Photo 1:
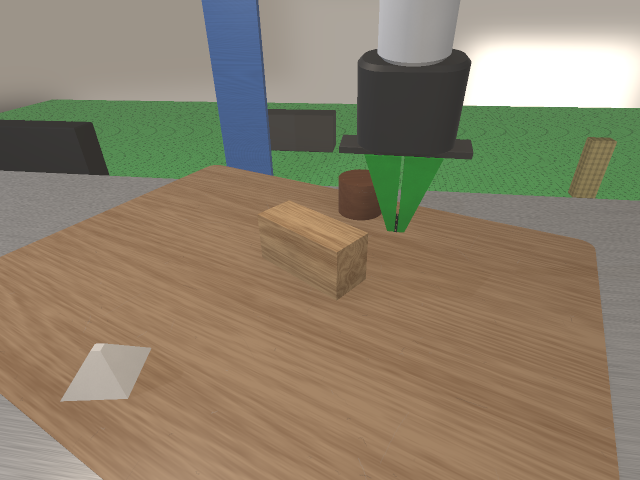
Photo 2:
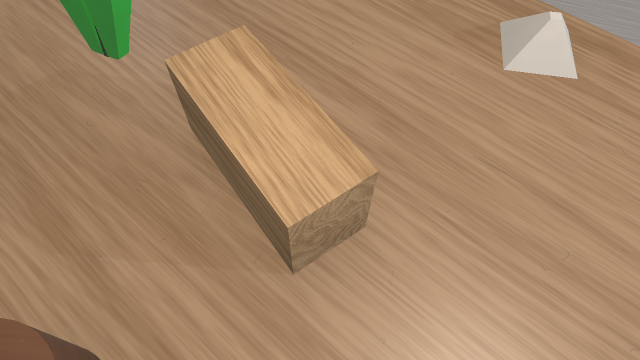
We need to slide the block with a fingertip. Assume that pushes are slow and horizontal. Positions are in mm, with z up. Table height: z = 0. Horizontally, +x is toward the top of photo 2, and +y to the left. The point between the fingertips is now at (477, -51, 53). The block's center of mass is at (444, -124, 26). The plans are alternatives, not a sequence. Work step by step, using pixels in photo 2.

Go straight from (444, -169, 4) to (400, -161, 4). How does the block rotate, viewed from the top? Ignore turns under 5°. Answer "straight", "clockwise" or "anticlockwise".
Center of mass: (268, 146)
Path: (356, 170) to (344, 247)
Looking along the push, its line passes 44 mm left of the center of mass.
Pushing on the left turns it clockwise.
Answer: clockwise

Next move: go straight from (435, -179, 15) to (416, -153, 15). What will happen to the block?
Center of mass: (268, 146)
Path: (380, 174) to (327, 207)
Looking along the push, its line passes 39 mm left of the center of mass.
Pushing on the left turns it clockwise.
Answer: It slides, and turns clockwise by about 20° (seen from above).
